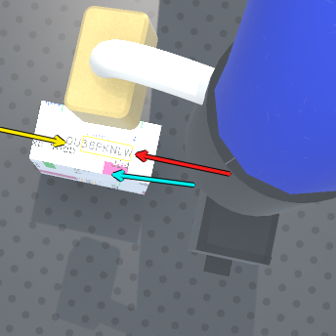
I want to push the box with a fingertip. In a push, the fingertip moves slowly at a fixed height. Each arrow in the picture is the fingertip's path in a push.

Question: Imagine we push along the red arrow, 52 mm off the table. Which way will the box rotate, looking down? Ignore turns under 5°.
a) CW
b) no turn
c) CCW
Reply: b
